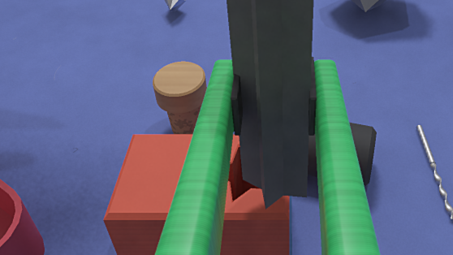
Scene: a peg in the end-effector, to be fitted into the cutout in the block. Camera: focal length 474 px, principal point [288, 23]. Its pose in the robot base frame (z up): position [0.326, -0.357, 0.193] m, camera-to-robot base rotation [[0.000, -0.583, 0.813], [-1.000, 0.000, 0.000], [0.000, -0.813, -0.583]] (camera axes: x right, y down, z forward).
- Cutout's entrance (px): [246, 171]
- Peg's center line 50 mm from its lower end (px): [275, 75]
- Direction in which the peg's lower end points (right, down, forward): [0.00, 0.81, 0.58]
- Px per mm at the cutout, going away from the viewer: 2.1
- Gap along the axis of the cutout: 0.012 m
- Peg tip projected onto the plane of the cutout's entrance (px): [278, 199]
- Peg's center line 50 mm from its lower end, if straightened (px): [275, 75]

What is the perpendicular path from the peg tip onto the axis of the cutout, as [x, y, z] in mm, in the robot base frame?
[12.3, 12.8, 0.0]

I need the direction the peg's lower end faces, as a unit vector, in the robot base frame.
[0.00, 0.00, -1.00]

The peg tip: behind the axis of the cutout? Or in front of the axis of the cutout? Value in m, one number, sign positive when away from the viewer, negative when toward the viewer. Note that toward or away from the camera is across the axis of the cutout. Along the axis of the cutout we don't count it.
-0.013

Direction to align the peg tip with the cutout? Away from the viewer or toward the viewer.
Away

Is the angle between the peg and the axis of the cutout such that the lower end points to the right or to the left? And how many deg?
0°

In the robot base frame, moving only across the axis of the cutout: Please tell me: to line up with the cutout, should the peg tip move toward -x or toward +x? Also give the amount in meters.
+x, 0.012 m

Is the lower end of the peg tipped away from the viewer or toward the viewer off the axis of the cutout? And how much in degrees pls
0°

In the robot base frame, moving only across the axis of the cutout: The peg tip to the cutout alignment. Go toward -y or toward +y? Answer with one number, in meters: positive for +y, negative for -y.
+0.013

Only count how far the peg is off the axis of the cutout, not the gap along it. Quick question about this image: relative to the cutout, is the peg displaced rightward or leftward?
It's displaced rightward.

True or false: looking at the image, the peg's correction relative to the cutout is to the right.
False
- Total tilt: 0°
